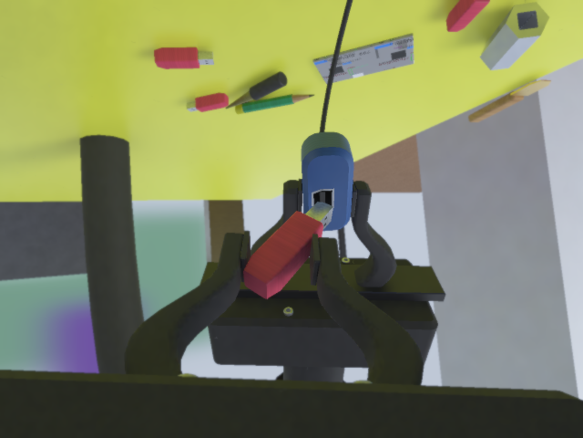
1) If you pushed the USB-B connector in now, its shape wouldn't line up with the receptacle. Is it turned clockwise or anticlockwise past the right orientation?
It's turned clockwise past it.

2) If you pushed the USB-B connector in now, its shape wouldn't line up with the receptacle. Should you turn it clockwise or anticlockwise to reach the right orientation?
Turn it anticlockwise.

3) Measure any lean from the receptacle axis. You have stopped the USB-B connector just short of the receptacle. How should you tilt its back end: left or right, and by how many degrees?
Right, 34°

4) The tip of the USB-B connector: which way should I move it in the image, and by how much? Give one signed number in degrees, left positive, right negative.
34°

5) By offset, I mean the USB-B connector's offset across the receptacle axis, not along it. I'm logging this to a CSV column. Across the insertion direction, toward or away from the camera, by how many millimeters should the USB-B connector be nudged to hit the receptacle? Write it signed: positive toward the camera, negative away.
-2.0

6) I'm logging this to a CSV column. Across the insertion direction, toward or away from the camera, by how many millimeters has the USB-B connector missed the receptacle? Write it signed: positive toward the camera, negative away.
2.0
